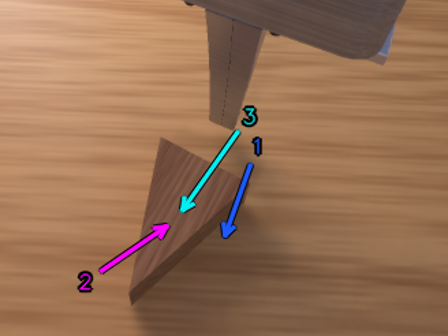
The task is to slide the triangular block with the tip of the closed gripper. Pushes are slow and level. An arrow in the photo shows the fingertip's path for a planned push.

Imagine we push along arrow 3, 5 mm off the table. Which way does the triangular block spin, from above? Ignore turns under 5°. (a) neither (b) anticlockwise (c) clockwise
a
